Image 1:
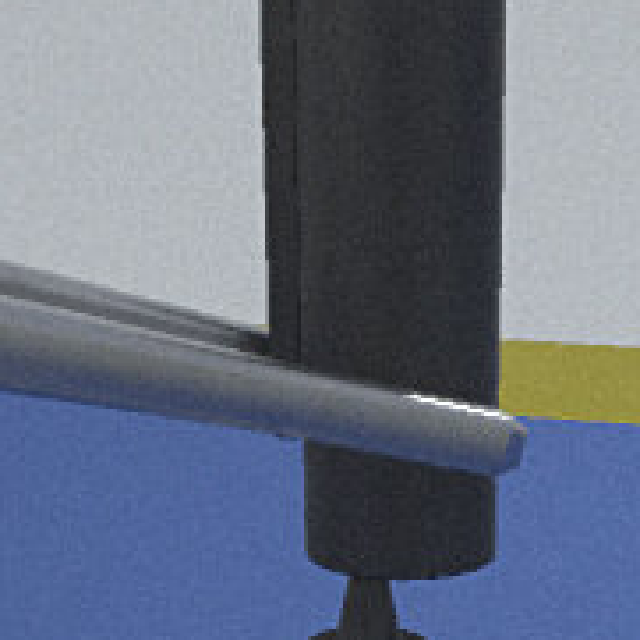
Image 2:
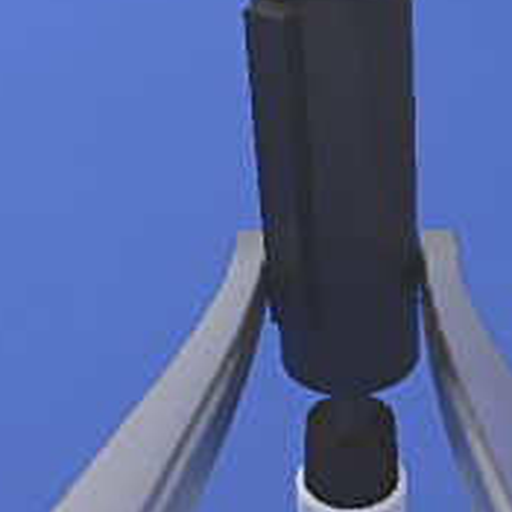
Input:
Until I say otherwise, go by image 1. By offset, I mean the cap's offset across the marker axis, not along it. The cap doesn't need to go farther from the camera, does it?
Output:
No, it doesn't.
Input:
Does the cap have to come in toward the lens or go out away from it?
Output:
in
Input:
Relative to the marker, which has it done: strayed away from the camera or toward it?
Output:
away
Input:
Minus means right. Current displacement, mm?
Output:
-2.6 mm
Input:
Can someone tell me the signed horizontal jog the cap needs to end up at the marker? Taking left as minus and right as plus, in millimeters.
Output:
-2.6 mm
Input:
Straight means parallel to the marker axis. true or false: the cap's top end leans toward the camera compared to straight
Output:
false
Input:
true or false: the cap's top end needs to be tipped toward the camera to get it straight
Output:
true
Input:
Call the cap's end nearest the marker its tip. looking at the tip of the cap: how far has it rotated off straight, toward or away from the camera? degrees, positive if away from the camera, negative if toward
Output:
-2°
